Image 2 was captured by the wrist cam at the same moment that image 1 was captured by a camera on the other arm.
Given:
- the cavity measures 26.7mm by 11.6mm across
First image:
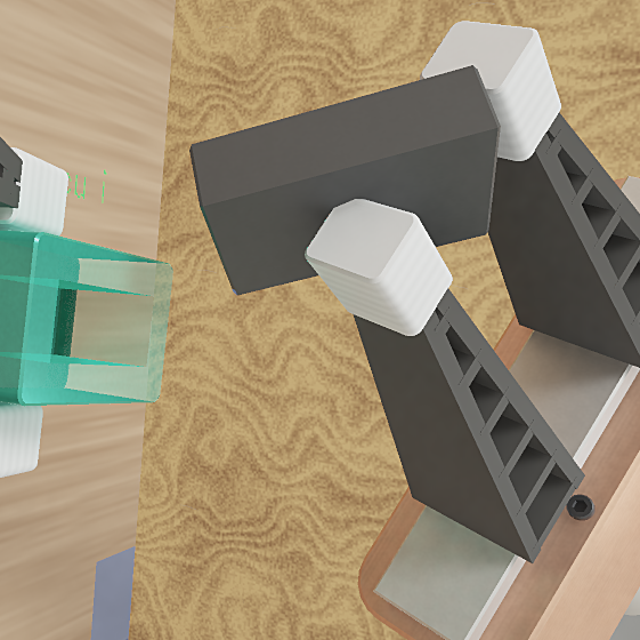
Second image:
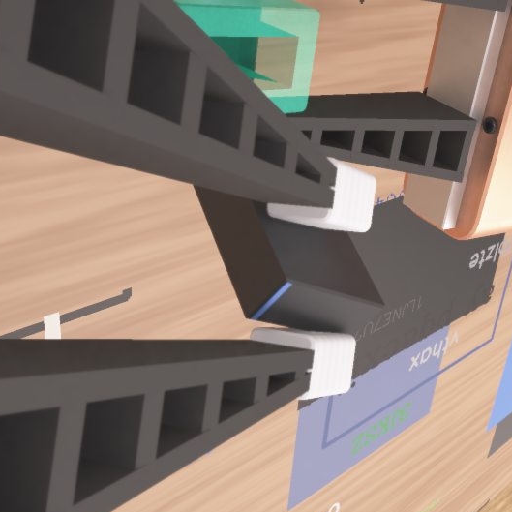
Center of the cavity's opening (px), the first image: [106, 326]
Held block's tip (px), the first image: [212, 225]
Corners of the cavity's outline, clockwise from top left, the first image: [59, 279], [154, 296], [146, 366], [50, 363]
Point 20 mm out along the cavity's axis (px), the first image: [226, 339]
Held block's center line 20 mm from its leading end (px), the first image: [345, 190]
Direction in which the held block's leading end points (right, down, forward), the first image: [-0.95, 0.23, 0.20]
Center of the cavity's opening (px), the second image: [248, 64]
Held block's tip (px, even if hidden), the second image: [252, 165]
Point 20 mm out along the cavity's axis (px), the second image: [315, 95]
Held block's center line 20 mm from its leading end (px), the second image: [284, 235]
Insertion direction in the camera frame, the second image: [-0.77, -0.43, 0.46]
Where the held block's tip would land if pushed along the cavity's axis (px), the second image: [213, 144]
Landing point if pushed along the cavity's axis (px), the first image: [142, 223]

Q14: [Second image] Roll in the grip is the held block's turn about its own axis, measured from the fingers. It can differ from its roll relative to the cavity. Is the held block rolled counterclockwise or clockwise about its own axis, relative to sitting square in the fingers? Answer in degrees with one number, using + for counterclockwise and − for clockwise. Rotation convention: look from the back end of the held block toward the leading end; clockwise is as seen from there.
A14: -9

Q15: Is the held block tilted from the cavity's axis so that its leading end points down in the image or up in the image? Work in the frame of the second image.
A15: Up

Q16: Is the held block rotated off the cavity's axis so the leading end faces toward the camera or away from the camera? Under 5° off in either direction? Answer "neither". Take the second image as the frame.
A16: Away

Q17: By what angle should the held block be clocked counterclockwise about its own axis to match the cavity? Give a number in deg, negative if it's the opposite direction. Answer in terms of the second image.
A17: 22

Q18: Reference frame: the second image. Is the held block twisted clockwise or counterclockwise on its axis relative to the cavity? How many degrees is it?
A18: Clockwise, 22°
